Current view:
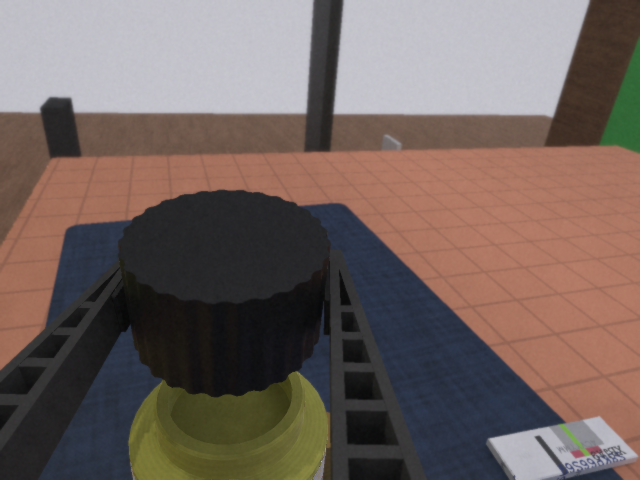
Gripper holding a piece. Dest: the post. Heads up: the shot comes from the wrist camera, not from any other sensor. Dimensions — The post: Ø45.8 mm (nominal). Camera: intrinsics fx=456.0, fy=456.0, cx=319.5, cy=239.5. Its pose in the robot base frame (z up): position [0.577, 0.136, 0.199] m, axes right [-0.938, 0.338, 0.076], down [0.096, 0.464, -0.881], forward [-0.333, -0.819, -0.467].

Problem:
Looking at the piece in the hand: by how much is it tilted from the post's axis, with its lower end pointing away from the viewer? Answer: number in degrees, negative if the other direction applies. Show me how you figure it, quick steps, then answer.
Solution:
Lower end at (230, 322)
20 mm back along its center line: (229, 264)
If it were straight, that would be at (229, 261)
The difference has a component of 3.3 px toward the viewer
At about 1.99 px/mm, that's 3.3 / 1.99 = 1.7 mm
Its rear end leans asin(1.7 / 20) = 5° that way, so its lower end points away from the viewer
=> 5

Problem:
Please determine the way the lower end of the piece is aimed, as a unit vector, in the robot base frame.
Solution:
[-0.01, -0.08, -1.00]

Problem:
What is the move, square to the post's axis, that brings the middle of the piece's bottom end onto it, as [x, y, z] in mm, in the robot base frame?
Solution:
[0.1, 0.5, 0.0]

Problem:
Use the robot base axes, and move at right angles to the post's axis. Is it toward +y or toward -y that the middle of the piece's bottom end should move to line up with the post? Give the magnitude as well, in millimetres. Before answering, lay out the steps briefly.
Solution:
Move to the right ≈ 0.0 mm, along [-0.99, 0.16, 0.00]
Move away from the viewer ≈ -0.5 mm, along [-0.16, -0.99, 0.00]
y: 0.0 × 0.16 + -0.5 × -0.99 = 0.5 mm
=> +y, 0.5 mm

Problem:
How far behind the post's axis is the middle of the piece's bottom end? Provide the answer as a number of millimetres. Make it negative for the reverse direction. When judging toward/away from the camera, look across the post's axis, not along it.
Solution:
0.5
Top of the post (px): (231, 392)
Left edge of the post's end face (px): (157, 398)
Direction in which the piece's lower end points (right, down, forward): [-0.09, 0.84, 0.54]
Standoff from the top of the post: 26.7 mm
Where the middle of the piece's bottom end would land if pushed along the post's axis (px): (231, 390)
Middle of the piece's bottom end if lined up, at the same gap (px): (230, 323)
